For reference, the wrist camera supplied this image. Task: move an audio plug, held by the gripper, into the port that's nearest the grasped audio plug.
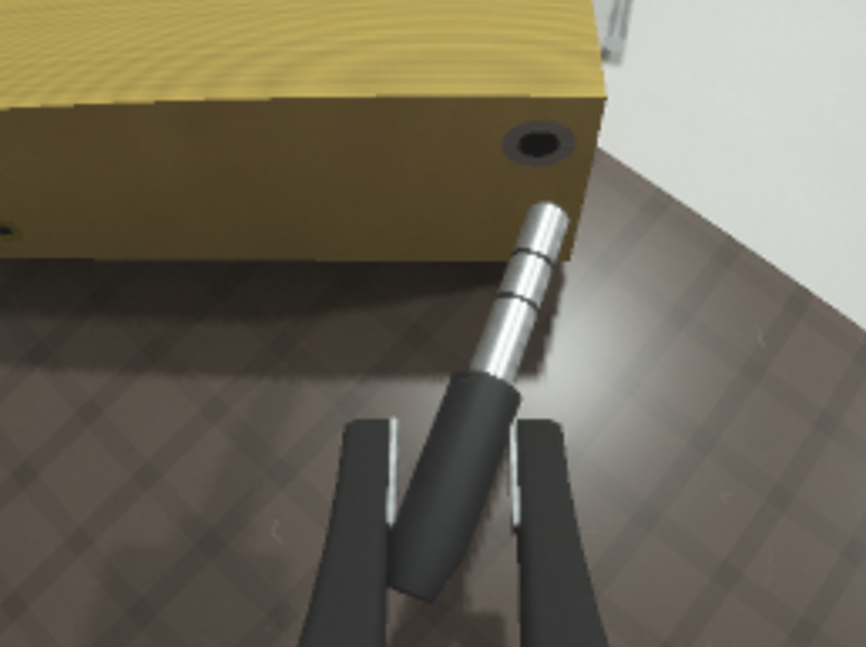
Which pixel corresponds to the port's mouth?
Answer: [538, 144]

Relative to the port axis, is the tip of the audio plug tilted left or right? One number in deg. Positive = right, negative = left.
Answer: 19.7

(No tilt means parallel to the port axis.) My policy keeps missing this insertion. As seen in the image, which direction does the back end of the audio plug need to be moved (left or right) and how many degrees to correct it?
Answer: Right, 19.7 degrees

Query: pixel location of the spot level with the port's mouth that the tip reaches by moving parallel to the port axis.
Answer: [544, 136]

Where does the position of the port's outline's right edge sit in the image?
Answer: [559, 142]

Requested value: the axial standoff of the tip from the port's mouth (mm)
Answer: 14.3

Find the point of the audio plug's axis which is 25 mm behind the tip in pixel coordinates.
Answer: [498, 355]

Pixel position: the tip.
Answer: [550, 211]

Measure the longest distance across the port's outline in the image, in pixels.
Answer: 42

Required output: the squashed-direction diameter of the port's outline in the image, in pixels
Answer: 25
